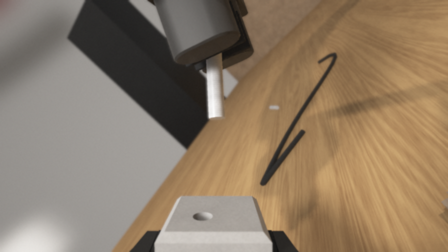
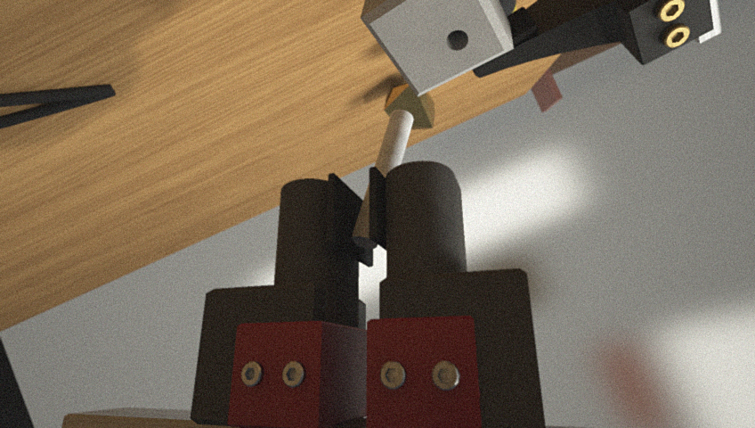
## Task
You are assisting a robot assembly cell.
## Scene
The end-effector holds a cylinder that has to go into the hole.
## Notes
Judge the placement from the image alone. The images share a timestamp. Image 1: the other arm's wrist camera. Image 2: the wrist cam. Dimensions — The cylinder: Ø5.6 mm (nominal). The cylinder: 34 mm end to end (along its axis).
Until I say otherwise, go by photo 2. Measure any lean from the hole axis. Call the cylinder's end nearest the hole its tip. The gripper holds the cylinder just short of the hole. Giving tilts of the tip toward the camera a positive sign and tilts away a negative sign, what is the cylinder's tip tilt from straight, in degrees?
+10°
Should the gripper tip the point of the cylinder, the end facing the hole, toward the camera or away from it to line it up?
Away from it
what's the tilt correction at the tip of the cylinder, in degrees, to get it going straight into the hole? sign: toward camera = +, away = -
-10°
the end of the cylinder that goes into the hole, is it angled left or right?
right
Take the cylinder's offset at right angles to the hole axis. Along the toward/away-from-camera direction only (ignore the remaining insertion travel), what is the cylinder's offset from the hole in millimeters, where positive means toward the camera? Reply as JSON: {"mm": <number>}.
{"mm": -3}
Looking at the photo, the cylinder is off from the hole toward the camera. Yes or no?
No
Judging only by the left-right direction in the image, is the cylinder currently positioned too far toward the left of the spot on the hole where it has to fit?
Yes
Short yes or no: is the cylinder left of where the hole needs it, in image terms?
Yes
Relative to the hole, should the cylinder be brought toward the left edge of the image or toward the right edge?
It should be brought toward the right edge.
